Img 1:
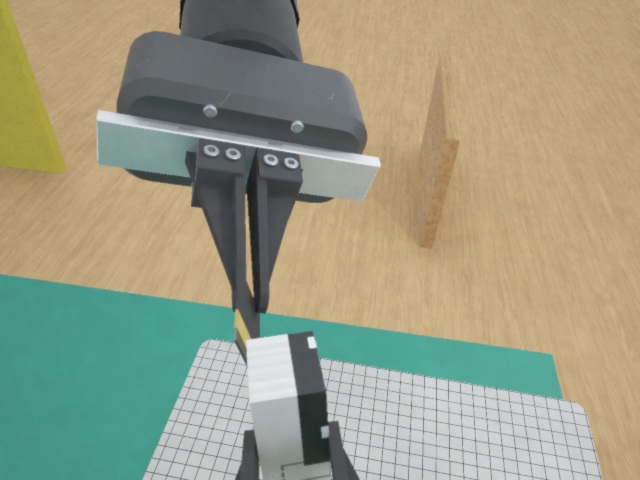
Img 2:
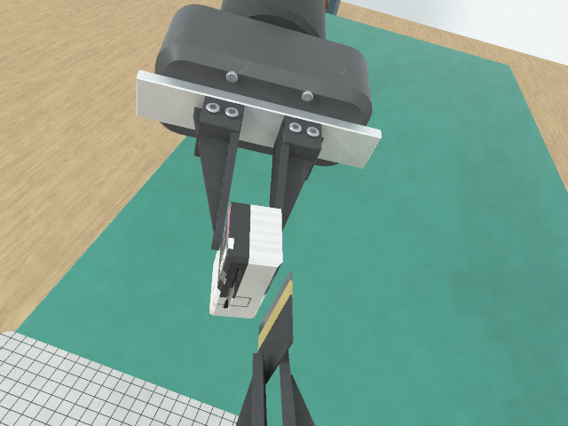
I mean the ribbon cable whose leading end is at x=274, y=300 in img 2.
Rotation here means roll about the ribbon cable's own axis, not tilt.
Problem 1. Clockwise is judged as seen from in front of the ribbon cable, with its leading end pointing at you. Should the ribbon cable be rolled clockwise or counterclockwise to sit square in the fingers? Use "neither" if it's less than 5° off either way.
Clockwise
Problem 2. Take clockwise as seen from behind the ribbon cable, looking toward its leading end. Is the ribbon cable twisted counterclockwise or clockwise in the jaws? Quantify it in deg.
25° clockwise
